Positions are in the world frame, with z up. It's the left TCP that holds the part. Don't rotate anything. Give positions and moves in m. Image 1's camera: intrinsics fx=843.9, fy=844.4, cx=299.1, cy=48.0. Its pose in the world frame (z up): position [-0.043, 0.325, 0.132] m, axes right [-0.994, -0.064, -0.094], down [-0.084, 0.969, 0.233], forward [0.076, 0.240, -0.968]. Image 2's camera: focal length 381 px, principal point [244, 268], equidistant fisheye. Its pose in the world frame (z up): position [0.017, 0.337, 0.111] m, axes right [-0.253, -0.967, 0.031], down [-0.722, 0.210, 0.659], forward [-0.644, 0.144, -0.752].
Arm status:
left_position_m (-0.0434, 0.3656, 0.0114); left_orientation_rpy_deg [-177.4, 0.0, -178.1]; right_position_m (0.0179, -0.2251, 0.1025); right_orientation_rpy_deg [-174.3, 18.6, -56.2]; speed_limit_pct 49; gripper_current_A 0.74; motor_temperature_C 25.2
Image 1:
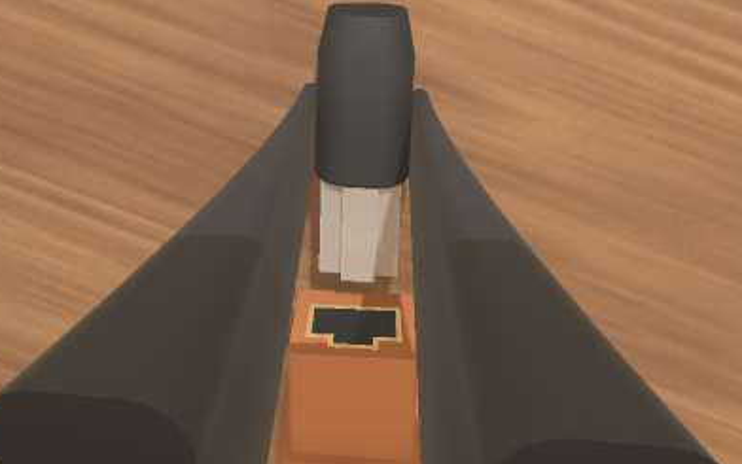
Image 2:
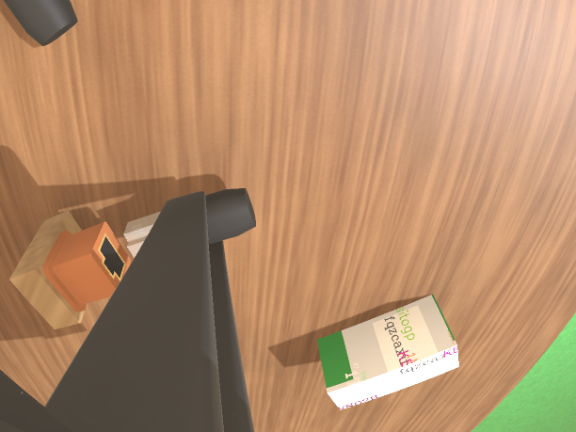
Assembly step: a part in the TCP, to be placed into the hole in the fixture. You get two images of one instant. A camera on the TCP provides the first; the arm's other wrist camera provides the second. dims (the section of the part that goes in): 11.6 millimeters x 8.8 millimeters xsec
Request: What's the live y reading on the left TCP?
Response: 0.3656 m
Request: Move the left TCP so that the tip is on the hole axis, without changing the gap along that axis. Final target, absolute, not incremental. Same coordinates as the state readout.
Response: (-0.0430, 0.3656, 0.0169)
